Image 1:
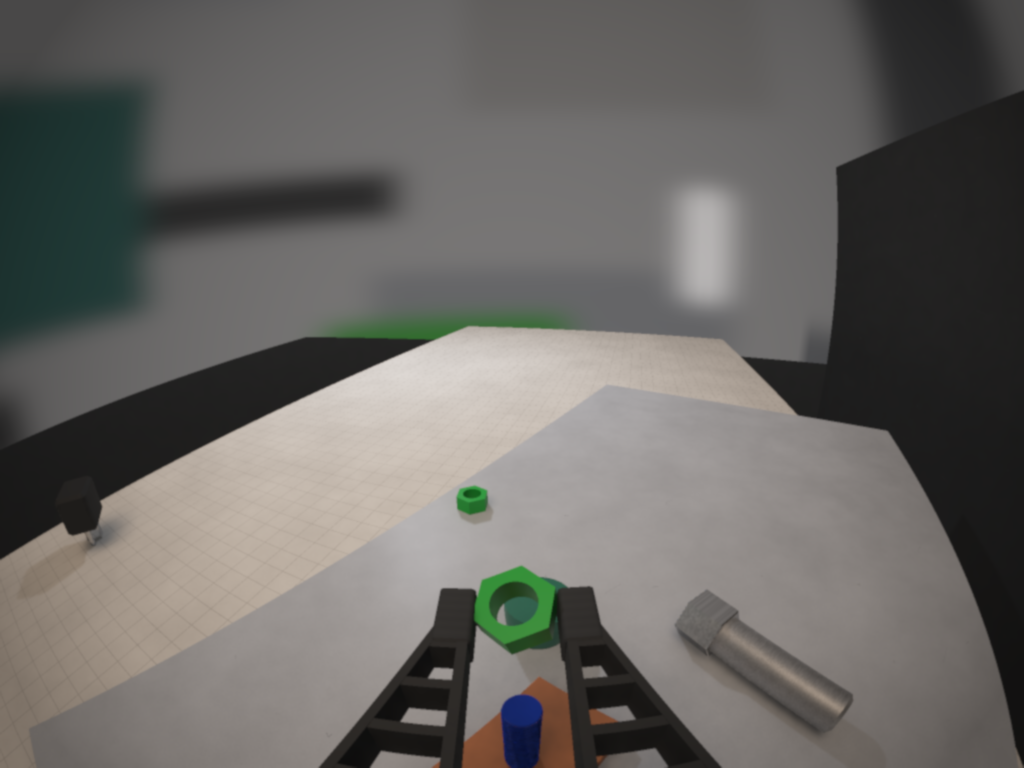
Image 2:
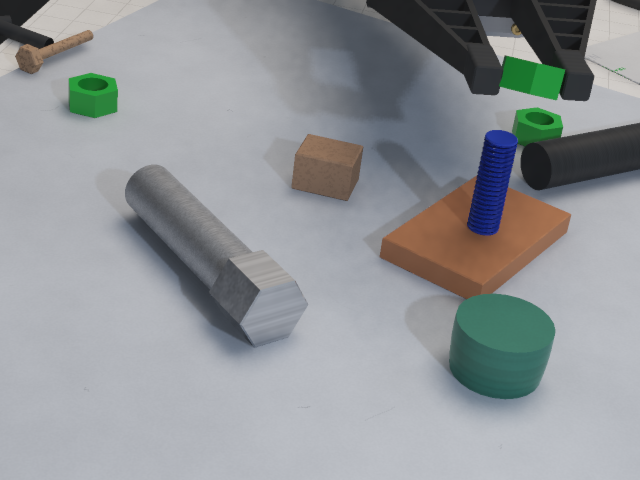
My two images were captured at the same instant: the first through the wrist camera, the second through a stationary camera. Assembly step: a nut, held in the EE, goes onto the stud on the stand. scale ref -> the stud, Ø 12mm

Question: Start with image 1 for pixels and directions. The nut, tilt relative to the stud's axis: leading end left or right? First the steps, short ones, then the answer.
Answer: Leading end at (520, 617)
10 mm back along its center line: (513, 603)
If it were straight, that would be at (520, 591)
The difference has a component of 6.2 px left
At about 4.01 px/mm, that's 6.2 / 4.01 = 1.5 mm
Its top leans asin(1.5 / 10) = 9° that way, so its leading end points right
Answer: right
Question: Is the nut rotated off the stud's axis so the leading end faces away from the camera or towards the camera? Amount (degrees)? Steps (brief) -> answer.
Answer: Leading end at (520, 617)
10 mm back along its center line: (513, 603)
If it were straight, that would be at (520, 591)
The difference has a component of 9.6 px towards the camera
At about 2.75 px/mm, that's 9.6 / 2.75 = 3.5 mm
Its top leans asin(3.5 / 10) = 20° that way, so its leading end points away from the camera
Answer: 20 deg away
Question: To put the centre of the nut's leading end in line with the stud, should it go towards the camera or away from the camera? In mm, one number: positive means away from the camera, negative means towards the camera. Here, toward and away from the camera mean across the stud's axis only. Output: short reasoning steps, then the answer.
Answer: Image 1: leading end at (520, 617), stud at (521, 709)
Image 2: leading end at (526, 92), stud at (501, 137)
Let g be the gap along the axis, d the offset away from image 1's camera, and s the offset to the right in image 1
s ≈ -0.5 mm
In image 1 it looks 25.7 mm out along the axis: 0.49 g + 0.87 d = 25.7
In image 2 it looks 15.6 mm out along the axis: 0.9 g - 0.42 d - 0.12 s = 15.6
Solving: g = 24.6 mm, d = 15.7 mm
Answer: -15.7
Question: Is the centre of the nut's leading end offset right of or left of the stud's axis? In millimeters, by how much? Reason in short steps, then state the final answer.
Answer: Leading end at (520, 617), stud at (521, 709)
Gap along the axis ≈ 24.6 mm
Pushed straight on, it lands at (520, 667)
Its miss has a component of 1.8 px left
Scale that way ≈ 3.46 px/mm
Offset = 1.8 / 3.46 = 0.5 mm
Answer: 0.5 mm left
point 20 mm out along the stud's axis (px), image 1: (522, 673)
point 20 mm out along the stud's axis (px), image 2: (512, 84)
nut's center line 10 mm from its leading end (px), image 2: (534, 62)
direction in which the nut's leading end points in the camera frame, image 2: [-0.23, 0.96, 0.17]
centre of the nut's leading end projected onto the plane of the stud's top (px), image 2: (512, 158)
